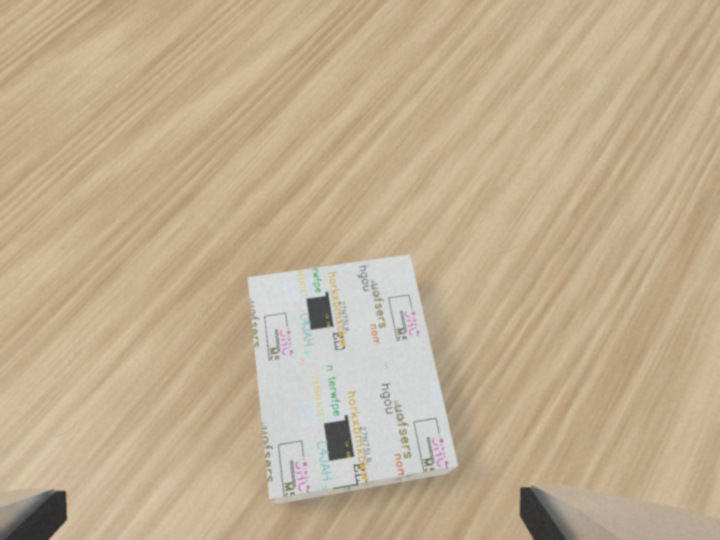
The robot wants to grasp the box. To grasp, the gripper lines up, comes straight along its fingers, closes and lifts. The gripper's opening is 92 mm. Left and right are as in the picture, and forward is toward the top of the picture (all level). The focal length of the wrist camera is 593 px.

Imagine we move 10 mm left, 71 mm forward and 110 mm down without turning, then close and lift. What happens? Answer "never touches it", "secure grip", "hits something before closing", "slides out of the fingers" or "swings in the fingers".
hits something before closing

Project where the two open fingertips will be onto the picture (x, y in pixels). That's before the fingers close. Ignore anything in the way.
(189, 340) and (408, 340)

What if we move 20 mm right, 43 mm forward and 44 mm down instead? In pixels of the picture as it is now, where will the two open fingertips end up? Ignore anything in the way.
(225, 360) and (528, 359)

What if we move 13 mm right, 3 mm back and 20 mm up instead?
(91, 514) and (627, 509)

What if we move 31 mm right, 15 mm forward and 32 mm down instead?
(249, 451) and (594, 449)

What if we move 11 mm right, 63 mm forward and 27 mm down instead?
(191, 276) and (508, 277)

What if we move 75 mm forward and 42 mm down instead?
(171, 260) and (458, 261)

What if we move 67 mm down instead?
(160, 518) and (461, 515)
